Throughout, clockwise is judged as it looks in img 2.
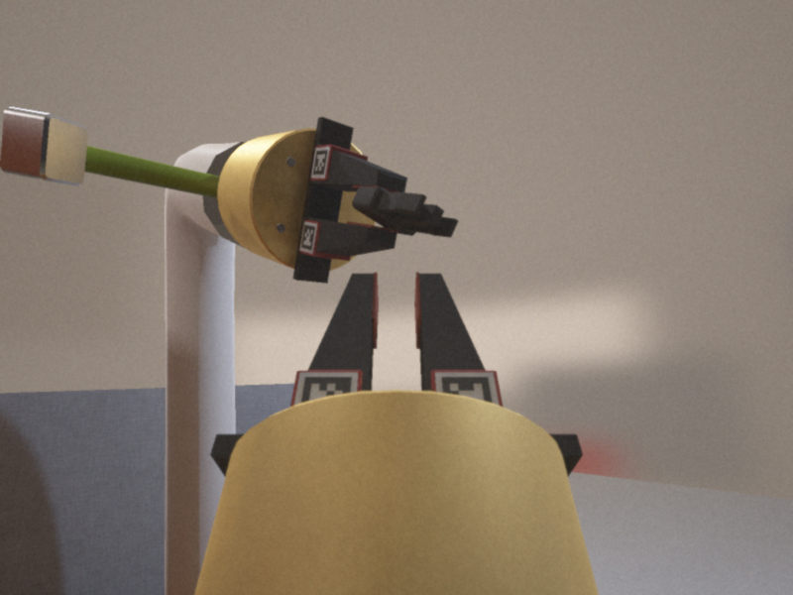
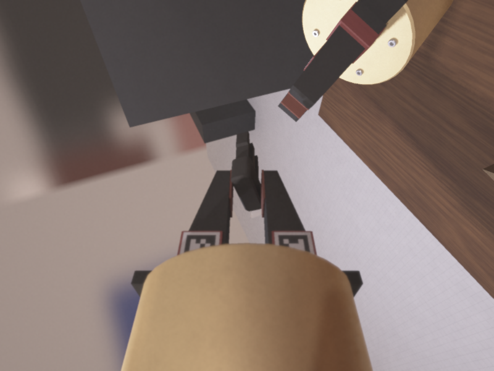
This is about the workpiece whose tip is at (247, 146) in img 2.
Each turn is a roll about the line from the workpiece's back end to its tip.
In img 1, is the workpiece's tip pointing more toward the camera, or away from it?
Toward

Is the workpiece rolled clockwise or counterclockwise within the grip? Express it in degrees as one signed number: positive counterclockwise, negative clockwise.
17
